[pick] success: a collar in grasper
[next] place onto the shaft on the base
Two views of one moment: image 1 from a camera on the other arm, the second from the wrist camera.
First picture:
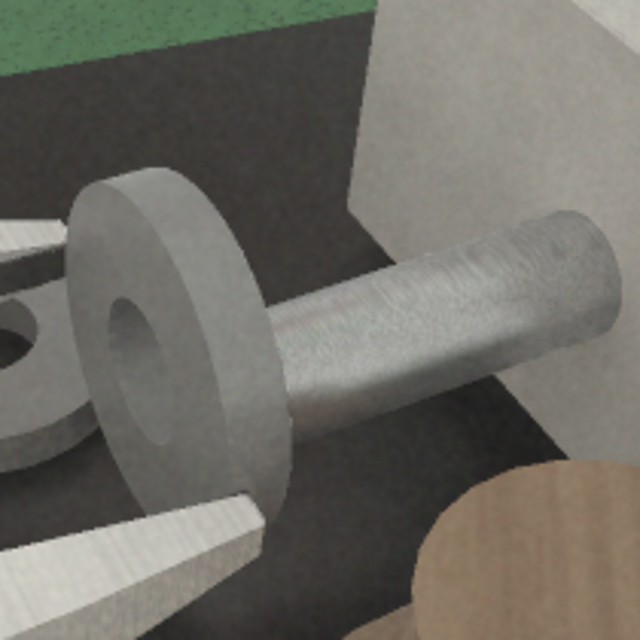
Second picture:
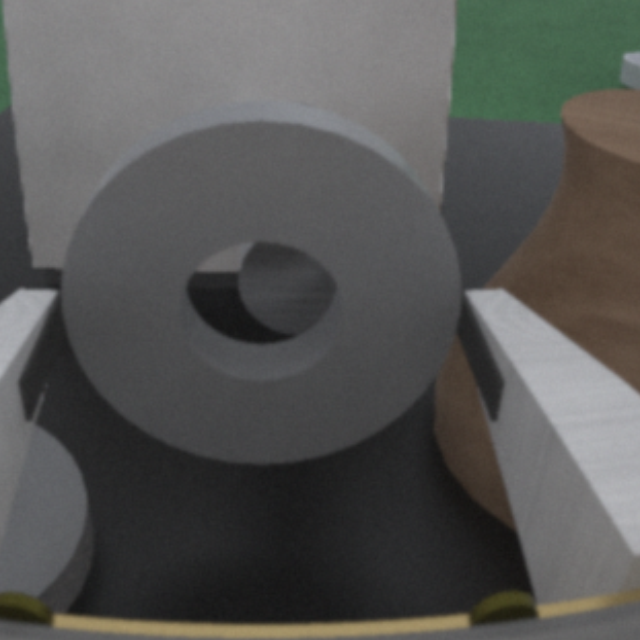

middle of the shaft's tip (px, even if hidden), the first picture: (248,387)
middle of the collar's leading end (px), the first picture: (197,353)
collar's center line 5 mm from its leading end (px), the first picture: (168,362)
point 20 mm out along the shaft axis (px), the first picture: (130,427)
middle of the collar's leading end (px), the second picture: (261,281)
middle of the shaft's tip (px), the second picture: (304,281)
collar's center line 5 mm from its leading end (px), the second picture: (261,297)
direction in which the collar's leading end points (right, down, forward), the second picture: [0.00, -0.32, 0.95]
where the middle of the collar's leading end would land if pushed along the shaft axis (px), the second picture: (261,264)
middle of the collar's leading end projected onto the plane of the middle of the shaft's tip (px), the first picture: (228,343)
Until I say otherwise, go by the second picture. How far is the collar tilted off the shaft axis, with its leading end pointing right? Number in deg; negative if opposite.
0
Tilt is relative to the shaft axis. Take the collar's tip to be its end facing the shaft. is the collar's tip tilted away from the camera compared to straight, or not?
yes
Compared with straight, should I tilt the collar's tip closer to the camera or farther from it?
Closer to the camera.
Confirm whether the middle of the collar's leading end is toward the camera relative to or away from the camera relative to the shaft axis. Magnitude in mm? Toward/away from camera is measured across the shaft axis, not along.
toward, 4 mm
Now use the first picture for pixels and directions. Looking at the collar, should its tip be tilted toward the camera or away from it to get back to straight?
toward
